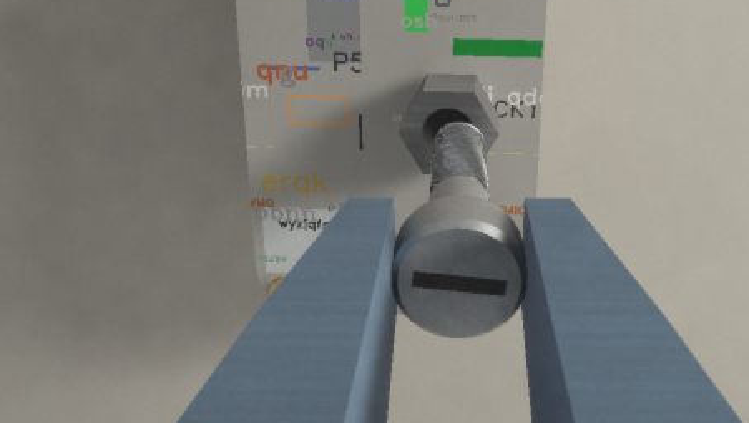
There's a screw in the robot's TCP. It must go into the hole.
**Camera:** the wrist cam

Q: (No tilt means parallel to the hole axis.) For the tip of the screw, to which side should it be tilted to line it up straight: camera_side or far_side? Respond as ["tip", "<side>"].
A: ["tip", "far_side"]

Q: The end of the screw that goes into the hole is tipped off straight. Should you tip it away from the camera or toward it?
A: away

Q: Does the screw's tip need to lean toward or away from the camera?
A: It needs to lean away from the camera.

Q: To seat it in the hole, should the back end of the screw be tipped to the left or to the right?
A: left

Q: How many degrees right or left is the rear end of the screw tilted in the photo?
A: 2° right.

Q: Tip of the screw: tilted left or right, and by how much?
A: Left by 2°

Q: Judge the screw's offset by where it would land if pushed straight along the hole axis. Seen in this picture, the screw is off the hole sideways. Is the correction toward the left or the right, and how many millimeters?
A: Toward the left, 2 mm

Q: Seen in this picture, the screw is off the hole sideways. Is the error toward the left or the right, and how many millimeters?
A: Toward the right, 2 mm
